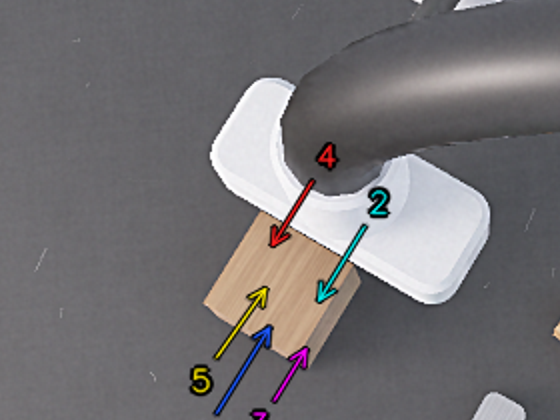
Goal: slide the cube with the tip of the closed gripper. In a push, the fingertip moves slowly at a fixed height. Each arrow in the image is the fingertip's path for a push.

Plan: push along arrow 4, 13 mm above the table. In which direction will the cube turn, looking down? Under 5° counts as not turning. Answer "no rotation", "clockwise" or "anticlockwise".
anticlockwise

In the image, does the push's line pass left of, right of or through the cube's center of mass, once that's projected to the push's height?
Left of it

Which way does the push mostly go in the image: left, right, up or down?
down

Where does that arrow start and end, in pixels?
From [312, 181] to [272, 244]
